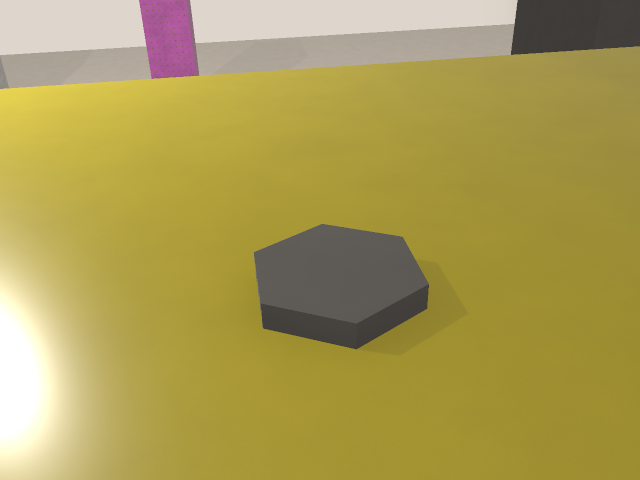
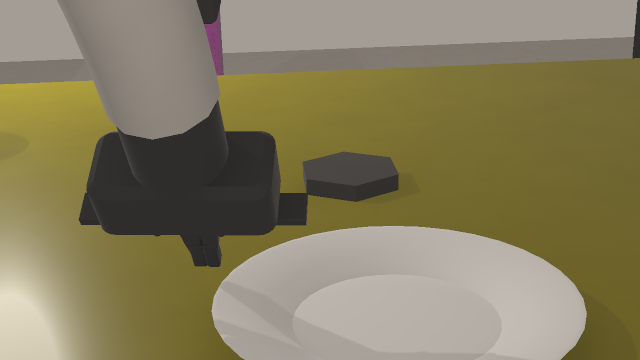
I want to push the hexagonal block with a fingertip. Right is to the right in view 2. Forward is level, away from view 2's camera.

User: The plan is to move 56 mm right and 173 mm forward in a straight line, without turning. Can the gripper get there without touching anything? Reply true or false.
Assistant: true
